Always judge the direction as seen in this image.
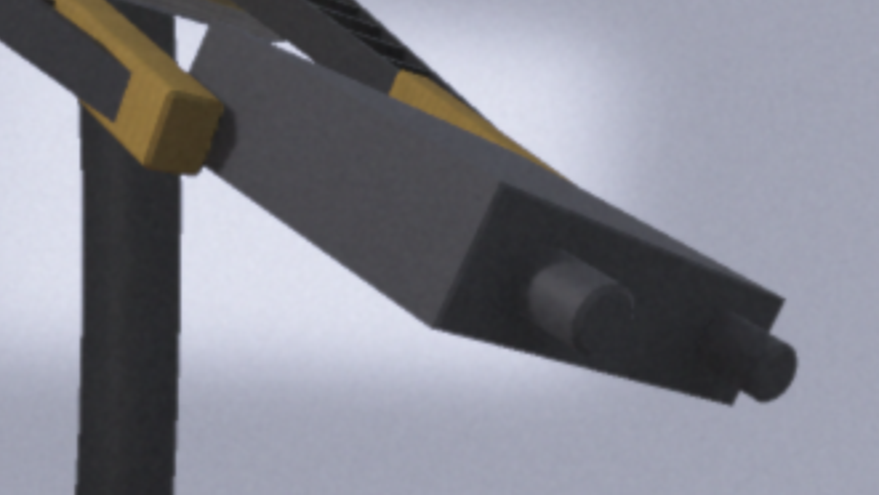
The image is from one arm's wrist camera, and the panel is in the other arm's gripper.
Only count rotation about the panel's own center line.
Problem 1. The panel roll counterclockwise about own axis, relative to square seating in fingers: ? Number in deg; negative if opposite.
-7
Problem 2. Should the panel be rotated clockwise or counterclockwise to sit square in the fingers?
Counterclockwise
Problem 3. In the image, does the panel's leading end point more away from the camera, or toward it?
Toward
